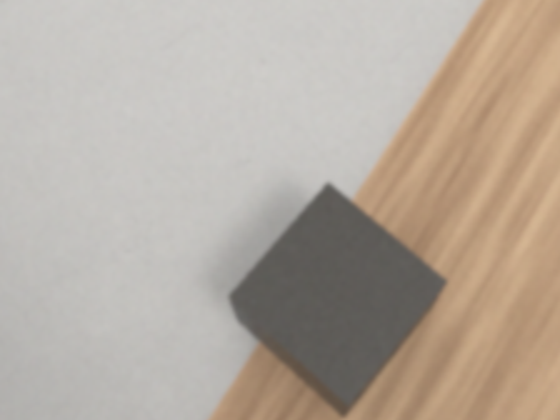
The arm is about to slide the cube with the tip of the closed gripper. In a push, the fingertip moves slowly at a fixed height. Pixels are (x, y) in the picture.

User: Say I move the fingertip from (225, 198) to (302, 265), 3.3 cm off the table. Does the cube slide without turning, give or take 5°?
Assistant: Yes
